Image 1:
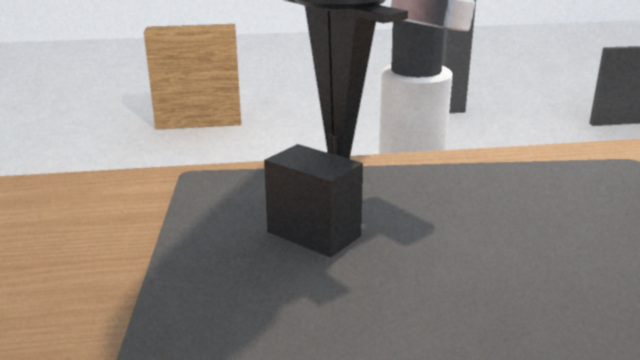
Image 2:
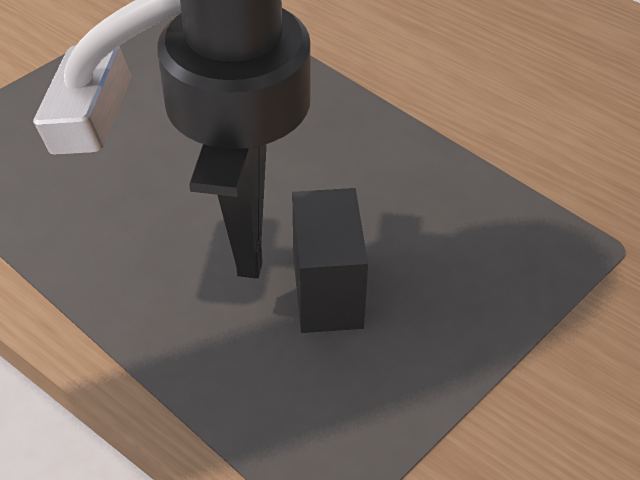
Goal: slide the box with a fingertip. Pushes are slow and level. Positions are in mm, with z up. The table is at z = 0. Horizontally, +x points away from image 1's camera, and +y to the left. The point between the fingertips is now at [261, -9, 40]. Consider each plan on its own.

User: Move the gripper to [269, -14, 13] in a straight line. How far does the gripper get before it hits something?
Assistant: All the way

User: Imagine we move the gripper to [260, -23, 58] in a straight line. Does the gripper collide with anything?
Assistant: No.

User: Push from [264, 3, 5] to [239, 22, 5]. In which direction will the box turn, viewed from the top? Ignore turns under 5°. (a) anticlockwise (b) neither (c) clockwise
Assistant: a

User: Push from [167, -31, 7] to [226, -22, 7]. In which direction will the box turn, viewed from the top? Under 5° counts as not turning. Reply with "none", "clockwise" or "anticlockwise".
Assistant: anticlockwise

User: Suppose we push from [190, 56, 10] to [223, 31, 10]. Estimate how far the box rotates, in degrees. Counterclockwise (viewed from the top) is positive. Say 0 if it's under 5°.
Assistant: -22

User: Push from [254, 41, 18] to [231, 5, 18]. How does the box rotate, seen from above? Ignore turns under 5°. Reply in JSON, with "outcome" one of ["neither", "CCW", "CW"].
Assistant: {"outcome": "CW"}

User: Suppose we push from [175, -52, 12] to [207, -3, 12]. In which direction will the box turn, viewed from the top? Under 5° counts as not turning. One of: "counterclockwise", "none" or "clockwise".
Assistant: none

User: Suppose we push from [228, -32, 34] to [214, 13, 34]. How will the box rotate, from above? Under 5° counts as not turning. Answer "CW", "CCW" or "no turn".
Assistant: CW
